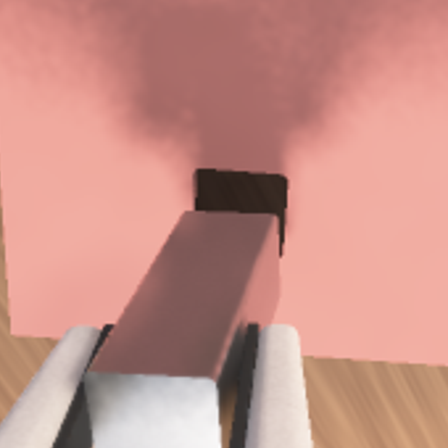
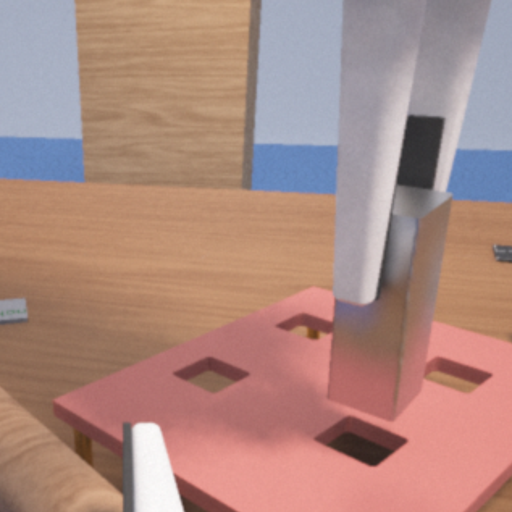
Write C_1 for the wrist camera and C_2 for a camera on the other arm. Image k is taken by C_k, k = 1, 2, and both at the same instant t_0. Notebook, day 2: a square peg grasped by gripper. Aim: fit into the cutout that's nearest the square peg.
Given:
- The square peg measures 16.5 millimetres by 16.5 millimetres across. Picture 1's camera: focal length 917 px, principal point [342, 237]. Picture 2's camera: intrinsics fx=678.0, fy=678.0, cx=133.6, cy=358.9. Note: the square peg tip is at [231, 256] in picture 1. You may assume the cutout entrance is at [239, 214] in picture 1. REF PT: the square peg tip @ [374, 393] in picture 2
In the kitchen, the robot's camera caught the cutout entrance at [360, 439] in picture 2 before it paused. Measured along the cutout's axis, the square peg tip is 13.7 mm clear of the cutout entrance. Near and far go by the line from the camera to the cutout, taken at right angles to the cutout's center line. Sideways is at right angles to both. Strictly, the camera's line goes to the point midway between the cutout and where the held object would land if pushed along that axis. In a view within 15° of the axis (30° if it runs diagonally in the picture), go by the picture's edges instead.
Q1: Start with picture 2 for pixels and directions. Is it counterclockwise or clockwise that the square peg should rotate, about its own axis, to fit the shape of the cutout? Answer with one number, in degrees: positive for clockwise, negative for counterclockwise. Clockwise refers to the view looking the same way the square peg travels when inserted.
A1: 5
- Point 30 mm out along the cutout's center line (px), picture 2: [377, 328]
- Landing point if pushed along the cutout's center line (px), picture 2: [366, 442]
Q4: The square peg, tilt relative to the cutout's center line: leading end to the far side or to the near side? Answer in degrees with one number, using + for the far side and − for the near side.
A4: 6
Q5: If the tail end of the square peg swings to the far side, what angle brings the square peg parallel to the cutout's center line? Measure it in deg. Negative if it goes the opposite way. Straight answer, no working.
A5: 6
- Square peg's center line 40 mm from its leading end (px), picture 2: [392, 234]
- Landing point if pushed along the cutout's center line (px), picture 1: [238, 222]
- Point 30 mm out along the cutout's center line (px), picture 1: [222, 294]
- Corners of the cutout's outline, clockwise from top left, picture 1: [193, 167], [288, 175], [282, 259], [190, 253]
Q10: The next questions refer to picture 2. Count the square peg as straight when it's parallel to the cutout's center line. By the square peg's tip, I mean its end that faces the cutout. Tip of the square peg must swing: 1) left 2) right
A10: 1
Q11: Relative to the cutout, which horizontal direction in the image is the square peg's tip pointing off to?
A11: Right
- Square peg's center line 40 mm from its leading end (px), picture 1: [170, 395]
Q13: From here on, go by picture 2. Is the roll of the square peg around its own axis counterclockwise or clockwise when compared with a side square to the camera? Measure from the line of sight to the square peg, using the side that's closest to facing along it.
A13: Clockwise
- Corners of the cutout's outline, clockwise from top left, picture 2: [311, 439], [349, 414], [410, 440], [374, 468]
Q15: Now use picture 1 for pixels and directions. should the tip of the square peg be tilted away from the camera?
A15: yes
